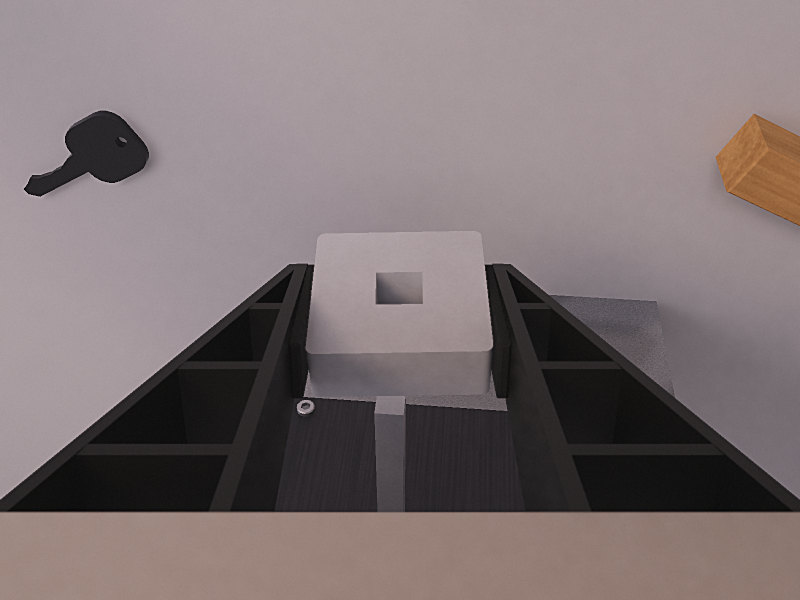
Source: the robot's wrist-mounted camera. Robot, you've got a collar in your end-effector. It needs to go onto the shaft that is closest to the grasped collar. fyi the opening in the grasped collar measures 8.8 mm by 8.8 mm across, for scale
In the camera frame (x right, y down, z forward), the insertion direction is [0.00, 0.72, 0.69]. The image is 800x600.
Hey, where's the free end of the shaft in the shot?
(390, 402)
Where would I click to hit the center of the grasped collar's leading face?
(400, 332)
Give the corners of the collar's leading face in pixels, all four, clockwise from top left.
(323, 277), (478, 274), (490, 395), (311, 398)
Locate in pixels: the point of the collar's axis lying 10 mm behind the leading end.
(399, 295)
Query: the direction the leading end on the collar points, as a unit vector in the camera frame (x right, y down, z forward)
[0.02, 0.72, 0.69]
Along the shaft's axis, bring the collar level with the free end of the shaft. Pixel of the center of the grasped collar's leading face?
(400, 416)
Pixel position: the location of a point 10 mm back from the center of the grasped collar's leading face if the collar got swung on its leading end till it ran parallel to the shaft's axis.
(400, 295)
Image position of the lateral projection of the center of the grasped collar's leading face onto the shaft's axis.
(389, 319)
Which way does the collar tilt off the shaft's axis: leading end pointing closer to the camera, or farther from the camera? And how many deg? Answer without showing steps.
0 deg
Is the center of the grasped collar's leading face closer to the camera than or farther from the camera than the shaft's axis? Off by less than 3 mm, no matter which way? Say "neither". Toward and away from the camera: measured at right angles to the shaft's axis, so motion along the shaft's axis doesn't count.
Closer
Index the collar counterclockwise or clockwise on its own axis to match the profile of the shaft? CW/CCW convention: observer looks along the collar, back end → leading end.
Clockwise
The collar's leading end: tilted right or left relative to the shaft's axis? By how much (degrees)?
Right, 1 deg
